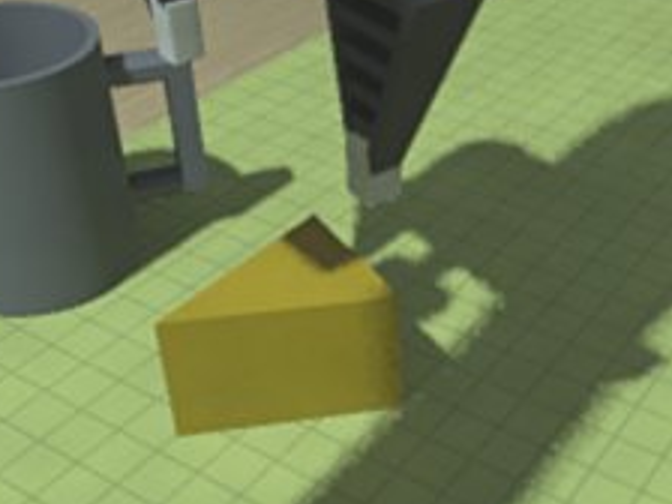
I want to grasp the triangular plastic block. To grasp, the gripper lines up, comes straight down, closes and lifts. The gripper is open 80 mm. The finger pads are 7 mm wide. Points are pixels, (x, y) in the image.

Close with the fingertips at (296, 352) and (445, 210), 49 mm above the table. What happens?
The fingers miss it, and close on air.
